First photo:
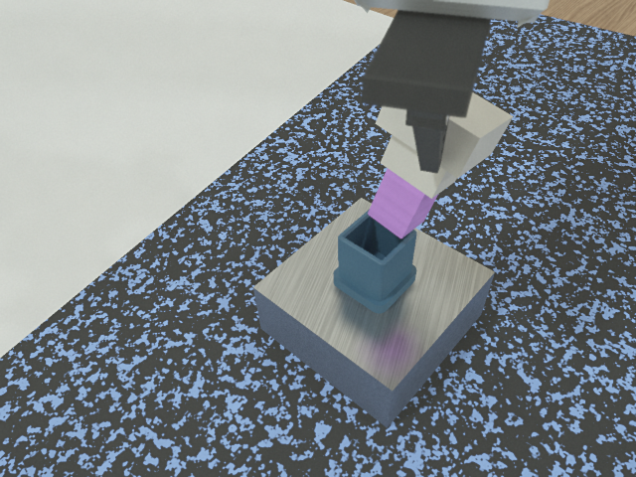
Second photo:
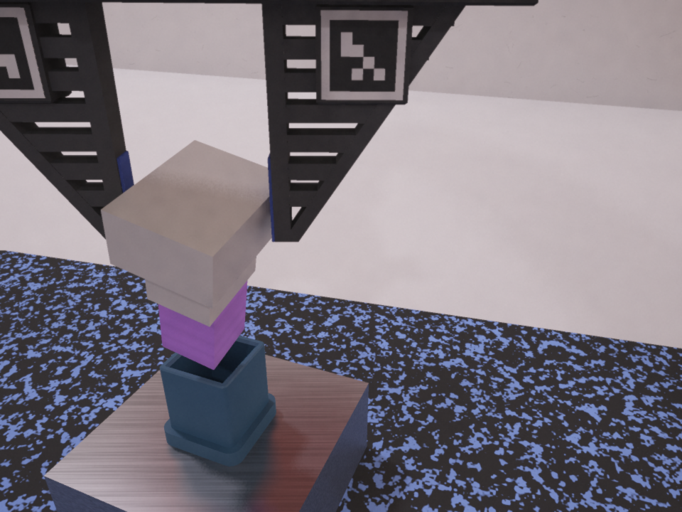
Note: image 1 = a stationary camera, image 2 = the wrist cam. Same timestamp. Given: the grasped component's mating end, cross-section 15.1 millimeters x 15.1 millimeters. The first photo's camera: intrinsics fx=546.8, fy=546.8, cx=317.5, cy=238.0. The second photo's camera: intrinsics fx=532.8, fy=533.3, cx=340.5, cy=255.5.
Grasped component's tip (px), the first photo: (395,218)
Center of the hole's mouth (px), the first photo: (377,234)
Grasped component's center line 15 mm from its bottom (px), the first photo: (411,186)
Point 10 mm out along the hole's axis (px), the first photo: (378,214)
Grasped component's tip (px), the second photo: (204,338)
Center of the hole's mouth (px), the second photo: (213,354)
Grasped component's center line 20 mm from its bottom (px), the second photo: (203,286)
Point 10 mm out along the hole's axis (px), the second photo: (209,324)
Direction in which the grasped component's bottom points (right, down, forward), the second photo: [-0.16, 0.73, 0.67]
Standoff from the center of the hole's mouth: 9.7 mm
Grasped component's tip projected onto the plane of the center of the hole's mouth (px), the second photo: (208,368)
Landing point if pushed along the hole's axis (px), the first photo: (393,237)
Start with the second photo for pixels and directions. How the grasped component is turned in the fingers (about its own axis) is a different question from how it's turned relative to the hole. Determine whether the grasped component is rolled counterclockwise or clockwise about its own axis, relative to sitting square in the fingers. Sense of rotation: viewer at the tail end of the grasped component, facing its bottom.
Clockwise
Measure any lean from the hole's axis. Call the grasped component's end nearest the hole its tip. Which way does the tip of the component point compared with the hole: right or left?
Left
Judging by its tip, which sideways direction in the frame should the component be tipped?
Right
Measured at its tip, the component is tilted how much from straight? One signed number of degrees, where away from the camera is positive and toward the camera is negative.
+17.0°
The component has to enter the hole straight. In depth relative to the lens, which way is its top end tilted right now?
Toward the lens
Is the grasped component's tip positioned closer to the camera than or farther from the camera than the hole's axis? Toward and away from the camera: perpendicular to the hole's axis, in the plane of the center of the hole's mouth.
Closer
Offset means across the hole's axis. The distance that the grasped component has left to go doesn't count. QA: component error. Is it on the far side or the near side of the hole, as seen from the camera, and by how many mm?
Near side, 5.7 mm
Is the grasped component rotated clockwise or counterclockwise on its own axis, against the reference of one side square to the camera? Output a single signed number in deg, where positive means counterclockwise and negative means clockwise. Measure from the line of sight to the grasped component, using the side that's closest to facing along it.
-33.3
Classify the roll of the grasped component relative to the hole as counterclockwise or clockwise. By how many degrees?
1.5° counterclockwise
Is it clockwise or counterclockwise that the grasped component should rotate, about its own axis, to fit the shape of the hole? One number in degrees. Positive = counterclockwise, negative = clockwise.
-1.5
